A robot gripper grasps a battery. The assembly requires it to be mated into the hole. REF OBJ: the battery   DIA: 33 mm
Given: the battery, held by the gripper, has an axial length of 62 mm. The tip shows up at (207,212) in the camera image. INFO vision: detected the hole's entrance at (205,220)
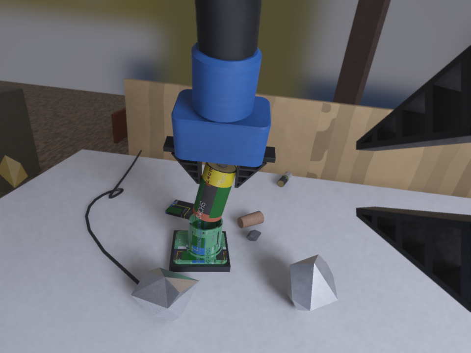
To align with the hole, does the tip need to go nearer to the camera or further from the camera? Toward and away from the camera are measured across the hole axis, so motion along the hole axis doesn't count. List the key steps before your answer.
Tip at (207,212), hole at (205,220)
Gap along the axis ≈ 12.8 mm
Pushed straight in, it lands at (206,222)
Its miss has a component of 2.0 px nearer to the camera
Scale that way ≈ 0.51 px/mm
Offset = 2.0 / 0.51 = 3.9 mm
So: further
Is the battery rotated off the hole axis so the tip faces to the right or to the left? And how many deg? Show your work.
Tip at (207,212)
50 mm back along its center line: (219,174)
If it were straight, that would be at (210,172)
The difference has a component of 8.9 px to the right
At about 0.97 px/mm, that's 8.9 / 0.97 = 9.2 mm
Its rear end leans asin(9.2 / 50) = 11° that way, so its tip points to the left
So: 11° left
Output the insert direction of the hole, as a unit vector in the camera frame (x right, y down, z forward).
[-0.10, 0.89, 0.44]
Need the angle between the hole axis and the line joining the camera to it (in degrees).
55
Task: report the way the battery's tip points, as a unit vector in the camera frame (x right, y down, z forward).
[-0.28, 0.85, 0.44]
